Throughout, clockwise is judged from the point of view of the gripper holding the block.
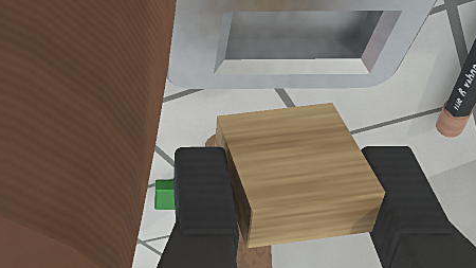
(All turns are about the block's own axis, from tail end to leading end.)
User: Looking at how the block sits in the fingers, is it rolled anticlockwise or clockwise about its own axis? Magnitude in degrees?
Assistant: Anticlockwise, 1°
